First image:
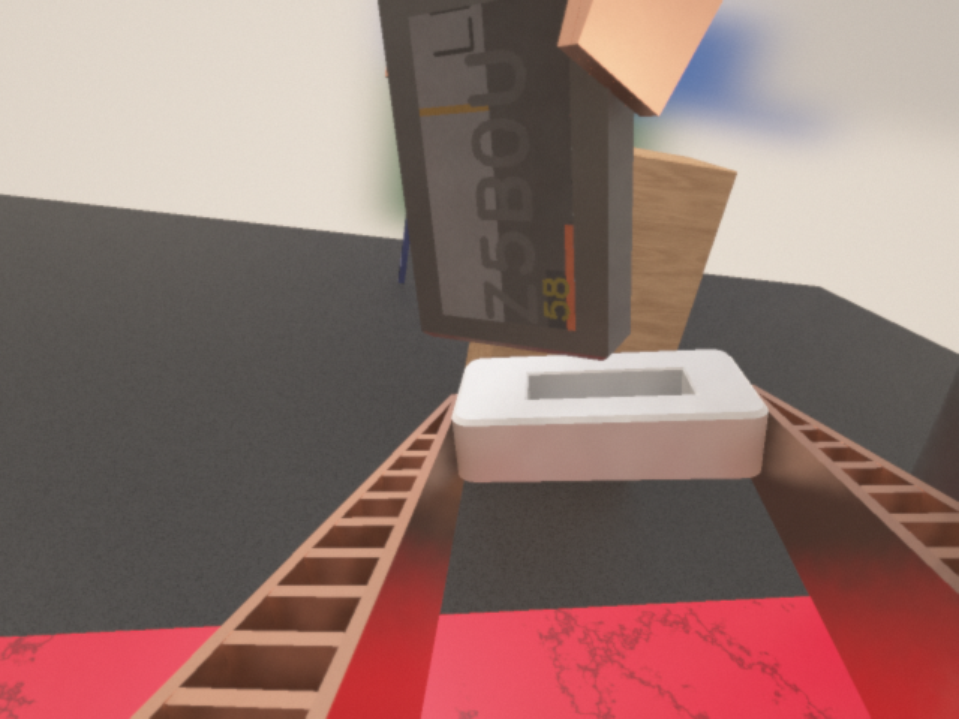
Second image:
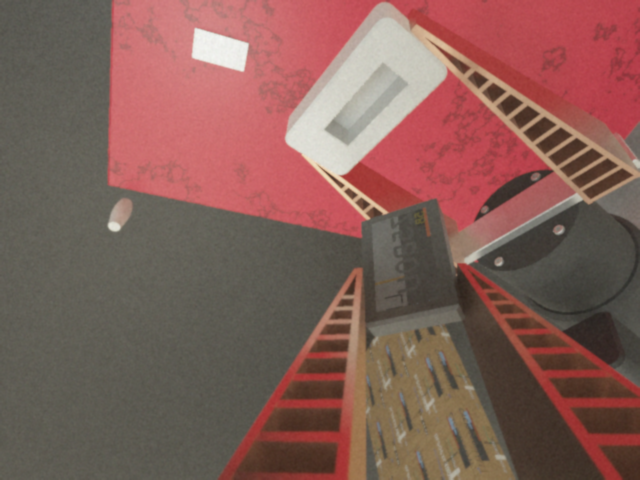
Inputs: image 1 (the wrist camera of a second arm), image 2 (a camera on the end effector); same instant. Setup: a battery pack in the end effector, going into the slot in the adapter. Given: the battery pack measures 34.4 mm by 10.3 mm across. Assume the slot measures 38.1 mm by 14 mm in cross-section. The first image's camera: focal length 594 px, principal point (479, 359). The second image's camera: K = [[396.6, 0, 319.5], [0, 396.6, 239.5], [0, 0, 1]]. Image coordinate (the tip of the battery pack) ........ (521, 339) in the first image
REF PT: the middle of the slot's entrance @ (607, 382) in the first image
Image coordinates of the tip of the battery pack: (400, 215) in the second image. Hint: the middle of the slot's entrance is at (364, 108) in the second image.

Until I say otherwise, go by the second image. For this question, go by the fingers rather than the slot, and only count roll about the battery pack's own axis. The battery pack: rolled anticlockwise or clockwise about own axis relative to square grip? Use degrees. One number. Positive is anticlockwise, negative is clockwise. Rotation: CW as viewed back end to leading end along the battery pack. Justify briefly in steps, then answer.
Across its leading end, its midline runs from (367, 225) to (436, 204)
Square in the fingers, that would run from (365, 217) to (437, 212)
So it's rolled about 19° anticlockwise
Final answer: +19
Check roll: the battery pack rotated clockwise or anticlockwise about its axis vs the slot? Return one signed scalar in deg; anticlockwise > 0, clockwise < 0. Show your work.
Across its leading end, its midline runs from (367, 225) to (436, 204)
Matched to the slot, that would run from (376, 233) to (428, 194)
So it's rolled about 26° clockwise
Final answer: -26
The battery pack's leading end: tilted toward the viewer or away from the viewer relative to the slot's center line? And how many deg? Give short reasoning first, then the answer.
If it were straight, the battery pack would be seen about 46° from end-on
It's seen about 46° from end-on
Its back end leans 46 - 46 = 0°
Final answer: 0 degrees
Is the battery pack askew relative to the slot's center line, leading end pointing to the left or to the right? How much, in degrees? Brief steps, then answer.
Leading end at (400, 215)
50 mm back along its center line: (412, 313)
If it were straight, that would be at (412, 313)
The difference has a component of 0.0 px to the left
At about 2.81 px/mm, that's 0.0 / 2.81 = 0.0 mm
Its back end leans asin(0.0 / 50) = 0° that way
Final answer: 0 degrees
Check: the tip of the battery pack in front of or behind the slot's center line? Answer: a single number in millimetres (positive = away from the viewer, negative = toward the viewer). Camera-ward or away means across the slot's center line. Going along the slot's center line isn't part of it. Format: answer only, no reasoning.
+38.9
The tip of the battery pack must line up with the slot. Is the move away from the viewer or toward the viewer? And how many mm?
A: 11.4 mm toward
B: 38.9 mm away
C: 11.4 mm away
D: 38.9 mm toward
D
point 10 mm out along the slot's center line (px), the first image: (607, 344)
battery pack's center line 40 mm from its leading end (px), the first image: (505, 80)
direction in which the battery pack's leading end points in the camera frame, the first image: [0.09, 0.91, 0.40]
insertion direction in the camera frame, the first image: [0.09, 0.91, 0.40]
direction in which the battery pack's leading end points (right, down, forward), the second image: [0.05, -0.76, 0.65]
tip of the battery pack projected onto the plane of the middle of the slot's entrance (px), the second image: (396, 176)
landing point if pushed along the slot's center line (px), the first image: (529, 471)
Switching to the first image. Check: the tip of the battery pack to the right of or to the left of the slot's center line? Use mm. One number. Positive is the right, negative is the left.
-16.6
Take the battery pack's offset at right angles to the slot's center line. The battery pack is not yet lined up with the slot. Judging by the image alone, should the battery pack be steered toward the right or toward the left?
Toward the right
